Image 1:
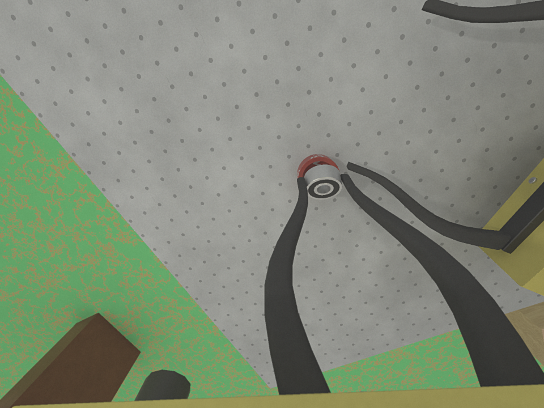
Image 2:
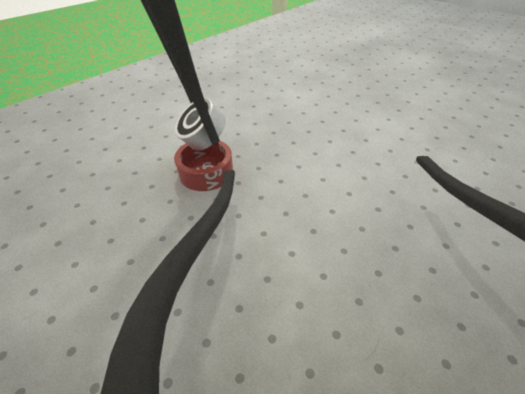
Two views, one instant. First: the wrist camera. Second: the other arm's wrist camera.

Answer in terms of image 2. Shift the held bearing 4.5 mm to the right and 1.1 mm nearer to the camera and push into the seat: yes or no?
No. That move goes the wrong way. Tilt the held bearing's rear end 34° to the right and 6° further from the camera, pivoting on its leading end. Move the held bearing 4.5 mm to the left and 1.1 mm nearer to the camera. Then push it straight in.
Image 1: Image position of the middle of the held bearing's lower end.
(321, 176)
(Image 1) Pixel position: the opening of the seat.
(319, 177)
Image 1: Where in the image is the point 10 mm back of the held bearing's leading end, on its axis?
(323, 187)
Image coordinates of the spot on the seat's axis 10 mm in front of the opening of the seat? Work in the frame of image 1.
(321, 181)
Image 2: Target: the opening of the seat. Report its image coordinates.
(203, 154)
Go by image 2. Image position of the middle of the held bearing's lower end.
(207, 130)
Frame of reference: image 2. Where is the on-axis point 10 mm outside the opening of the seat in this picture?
(200, 140)
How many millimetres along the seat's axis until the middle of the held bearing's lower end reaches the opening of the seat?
15.0 mm
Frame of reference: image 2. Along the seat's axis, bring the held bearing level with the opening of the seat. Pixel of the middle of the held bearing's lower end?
(210, 152)
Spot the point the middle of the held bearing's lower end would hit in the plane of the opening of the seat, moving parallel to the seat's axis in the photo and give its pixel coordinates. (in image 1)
(318, 172)
